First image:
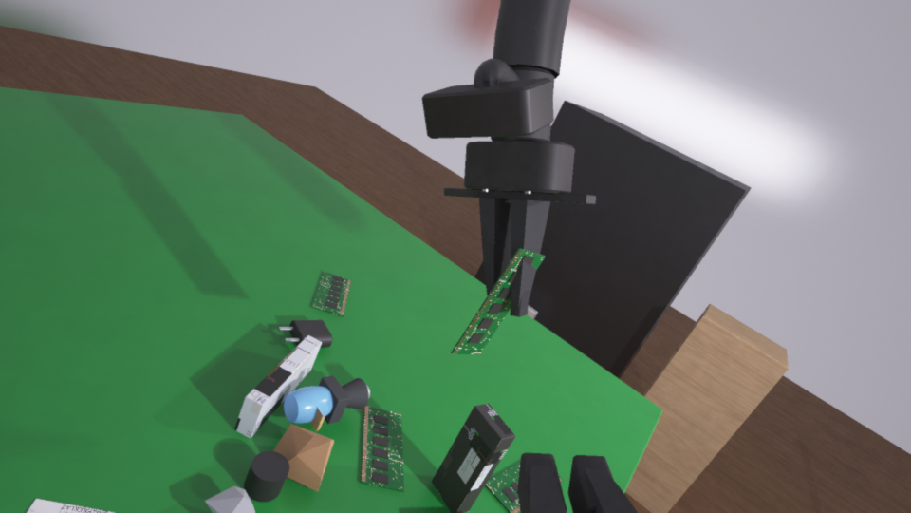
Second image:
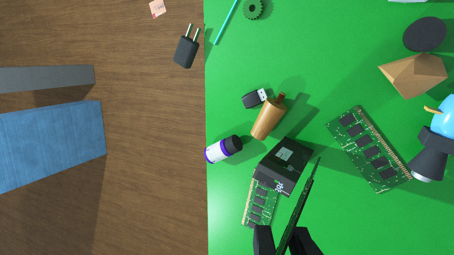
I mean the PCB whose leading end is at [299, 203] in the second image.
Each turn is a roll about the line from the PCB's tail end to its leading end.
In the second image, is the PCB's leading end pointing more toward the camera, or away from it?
toward

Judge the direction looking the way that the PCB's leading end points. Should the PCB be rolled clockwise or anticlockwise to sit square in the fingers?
clockwise

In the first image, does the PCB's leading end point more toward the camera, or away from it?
toward
